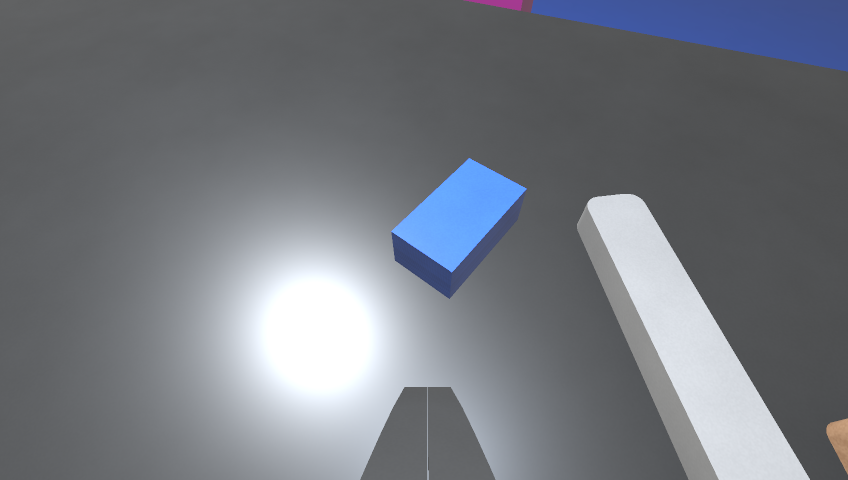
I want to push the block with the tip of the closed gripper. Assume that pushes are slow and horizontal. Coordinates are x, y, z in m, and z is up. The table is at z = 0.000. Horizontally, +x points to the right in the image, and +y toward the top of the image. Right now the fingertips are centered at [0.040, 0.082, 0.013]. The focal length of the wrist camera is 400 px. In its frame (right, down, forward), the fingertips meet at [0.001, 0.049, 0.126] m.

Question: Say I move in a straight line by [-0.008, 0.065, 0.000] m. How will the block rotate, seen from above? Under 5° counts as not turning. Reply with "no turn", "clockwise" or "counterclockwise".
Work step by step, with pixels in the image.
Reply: The push goes from [427, 394] to [406, 229].
In the image, it goes mostly up.
The center of mass is at [459, 225]. Projected to the push's height, it's at [460, 221].
The push's line passes left of the center of mass.
Pushing up, left of the center of mass, turns it clockwise.
Answer: clockwise

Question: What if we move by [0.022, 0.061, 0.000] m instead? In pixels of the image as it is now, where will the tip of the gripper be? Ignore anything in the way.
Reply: [481, 237]

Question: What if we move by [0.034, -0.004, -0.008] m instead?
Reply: [532, 414]

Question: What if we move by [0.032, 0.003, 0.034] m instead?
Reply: [556, 346]

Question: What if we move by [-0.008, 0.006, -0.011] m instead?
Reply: [403, 383]

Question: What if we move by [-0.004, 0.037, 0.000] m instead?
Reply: [414, 290]
